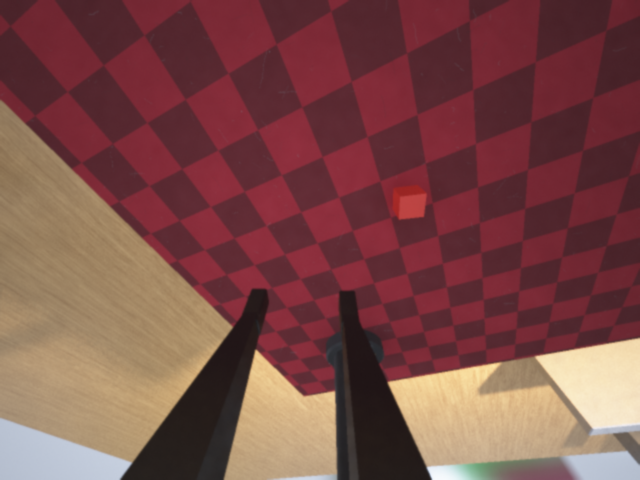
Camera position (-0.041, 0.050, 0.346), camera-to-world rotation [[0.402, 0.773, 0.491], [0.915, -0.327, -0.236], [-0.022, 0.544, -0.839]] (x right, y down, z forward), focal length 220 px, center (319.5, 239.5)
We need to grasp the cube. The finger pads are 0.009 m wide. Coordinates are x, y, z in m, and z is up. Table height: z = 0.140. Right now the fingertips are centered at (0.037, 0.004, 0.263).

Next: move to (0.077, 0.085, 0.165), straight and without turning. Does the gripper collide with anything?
No.

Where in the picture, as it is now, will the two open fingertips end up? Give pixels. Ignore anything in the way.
(391, 219) and (432, 220)

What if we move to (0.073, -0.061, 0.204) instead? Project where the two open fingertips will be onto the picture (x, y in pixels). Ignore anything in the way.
(242, 291) and (283, 292)

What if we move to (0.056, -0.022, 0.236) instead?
(258, 293) and (311, 294)

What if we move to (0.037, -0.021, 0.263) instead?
(231, 307) and (298, 308)

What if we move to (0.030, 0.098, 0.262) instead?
(448, 224) and (538, 226)

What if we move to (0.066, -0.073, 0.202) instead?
(227, 288) and (268, 289)

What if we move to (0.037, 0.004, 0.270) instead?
(265, 306) and (339, 307)

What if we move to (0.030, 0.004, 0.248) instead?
(268, 268) and (333, 269)

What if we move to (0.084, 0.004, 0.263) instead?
(305, 342) and (364, 344)
